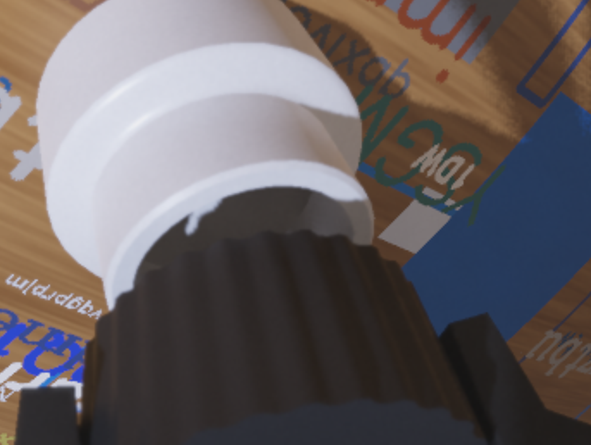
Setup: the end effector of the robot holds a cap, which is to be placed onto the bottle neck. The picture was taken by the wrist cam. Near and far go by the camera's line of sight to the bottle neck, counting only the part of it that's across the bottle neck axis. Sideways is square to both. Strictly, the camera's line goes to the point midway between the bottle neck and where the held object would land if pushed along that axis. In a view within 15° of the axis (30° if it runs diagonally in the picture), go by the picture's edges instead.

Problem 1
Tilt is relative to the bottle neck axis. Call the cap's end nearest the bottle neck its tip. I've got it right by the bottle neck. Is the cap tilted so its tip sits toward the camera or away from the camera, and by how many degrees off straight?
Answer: Tip away from the camera, 9°
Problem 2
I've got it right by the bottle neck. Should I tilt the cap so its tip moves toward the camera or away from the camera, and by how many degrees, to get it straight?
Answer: Tip toward the camera, 9°
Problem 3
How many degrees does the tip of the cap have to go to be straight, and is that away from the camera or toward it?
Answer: 9°, toward the camera
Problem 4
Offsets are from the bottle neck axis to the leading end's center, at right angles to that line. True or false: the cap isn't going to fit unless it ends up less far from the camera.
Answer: True
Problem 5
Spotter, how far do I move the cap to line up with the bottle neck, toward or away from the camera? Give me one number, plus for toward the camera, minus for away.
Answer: +5.3 mm
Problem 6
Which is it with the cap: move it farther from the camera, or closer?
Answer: Move it closer to the camera, 5.3 mm.
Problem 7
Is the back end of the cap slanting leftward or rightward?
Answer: It slants leftward.
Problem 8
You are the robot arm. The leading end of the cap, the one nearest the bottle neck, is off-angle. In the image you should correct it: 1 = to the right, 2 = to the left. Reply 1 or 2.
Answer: 2
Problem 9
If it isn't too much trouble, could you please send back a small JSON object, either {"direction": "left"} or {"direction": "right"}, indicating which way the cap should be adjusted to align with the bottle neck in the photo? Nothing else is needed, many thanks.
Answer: {"direction": "right"}
